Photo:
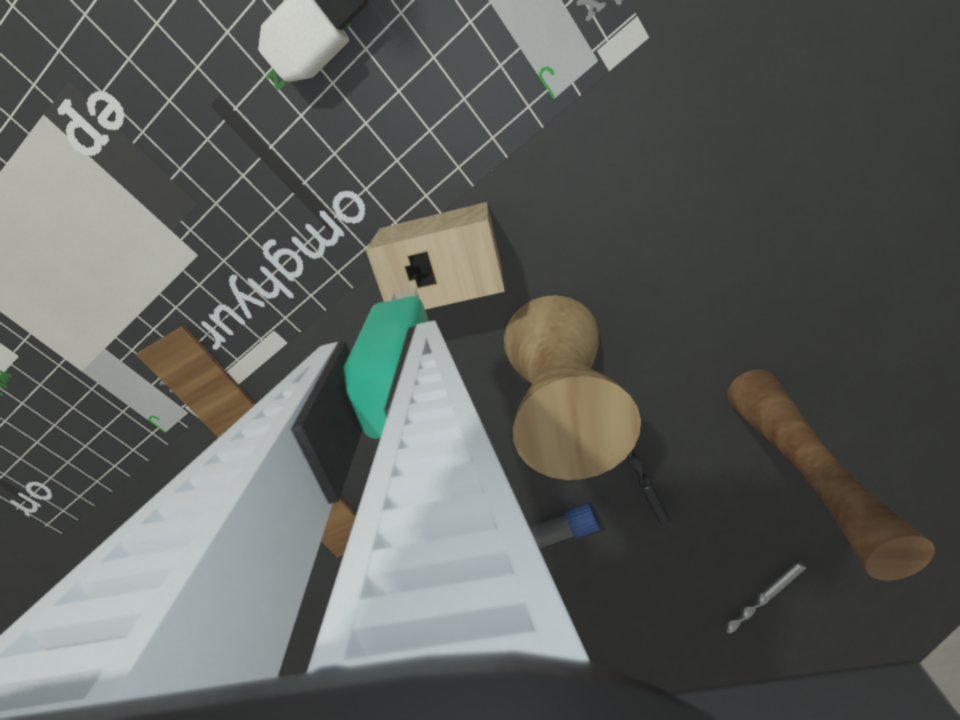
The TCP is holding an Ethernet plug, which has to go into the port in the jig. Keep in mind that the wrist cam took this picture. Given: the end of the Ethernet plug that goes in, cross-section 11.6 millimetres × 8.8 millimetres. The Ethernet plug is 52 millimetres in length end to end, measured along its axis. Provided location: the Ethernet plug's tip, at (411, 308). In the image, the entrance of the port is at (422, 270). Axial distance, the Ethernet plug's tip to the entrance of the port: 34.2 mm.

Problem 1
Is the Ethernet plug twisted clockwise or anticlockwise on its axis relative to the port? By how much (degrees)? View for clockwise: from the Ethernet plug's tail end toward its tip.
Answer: 0°
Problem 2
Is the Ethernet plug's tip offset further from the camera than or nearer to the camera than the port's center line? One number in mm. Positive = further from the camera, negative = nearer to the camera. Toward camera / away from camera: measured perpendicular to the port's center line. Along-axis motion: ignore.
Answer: 0.0
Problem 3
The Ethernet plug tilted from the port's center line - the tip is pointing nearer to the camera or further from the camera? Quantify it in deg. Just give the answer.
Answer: 0°
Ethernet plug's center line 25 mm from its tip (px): (399, 347)
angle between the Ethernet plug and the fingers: 0°
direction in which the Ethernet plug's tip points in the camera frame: [0.00, -0.48, 0.88]
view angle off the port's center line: 20°
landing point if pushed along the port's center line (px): (422, 270)
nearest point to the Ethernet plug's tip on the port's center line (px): (411, 307)
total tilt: 0°
